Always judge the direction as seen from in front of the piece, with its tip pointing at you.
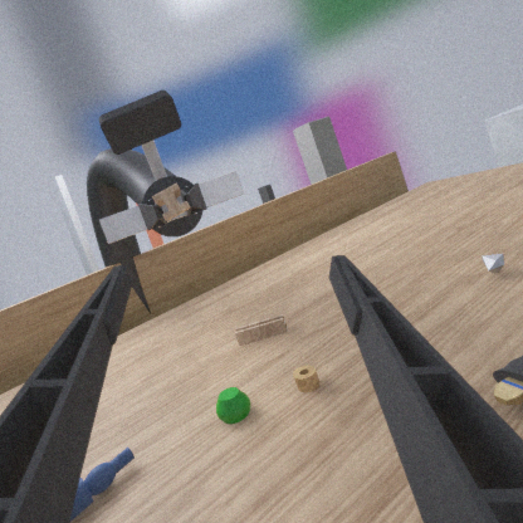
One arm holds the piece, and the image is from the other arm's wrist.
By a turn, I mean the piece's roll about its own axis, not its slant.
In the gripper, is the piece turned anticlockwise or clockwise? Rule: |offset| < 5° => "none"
Anticlockwise
